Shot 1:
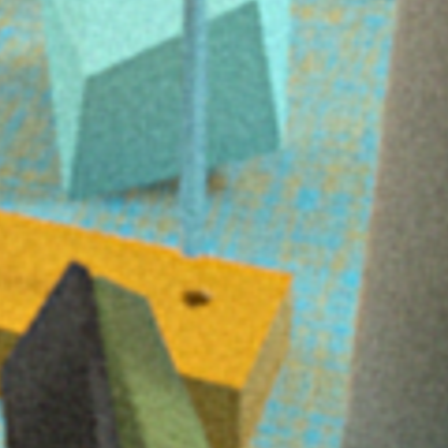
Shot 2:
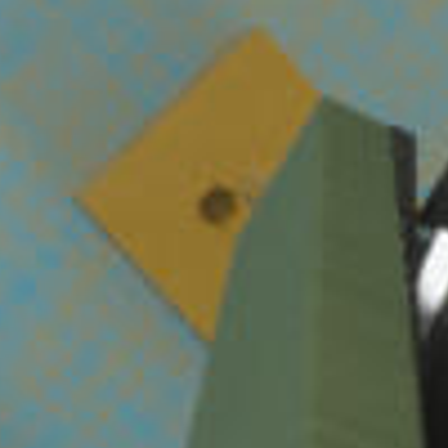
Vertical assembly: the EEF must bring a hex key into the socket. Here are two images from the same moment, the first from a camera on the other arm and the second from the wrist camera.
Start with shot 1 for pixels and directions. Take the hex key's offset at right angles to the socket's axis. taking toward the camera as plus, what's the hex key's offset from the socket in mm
+3 mm
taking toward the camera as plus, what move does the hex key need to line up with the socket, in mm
-3 mm
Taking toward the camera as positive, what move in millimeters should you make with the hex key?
-3 mm
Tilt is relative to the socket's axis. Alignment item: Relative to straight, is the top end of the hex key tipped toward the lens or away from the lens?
The top end is tipped 3° away from the lens.
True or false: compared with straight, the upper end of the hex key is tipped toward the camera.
False
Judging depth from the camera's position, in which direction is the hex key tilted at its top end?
Away from the camera's position
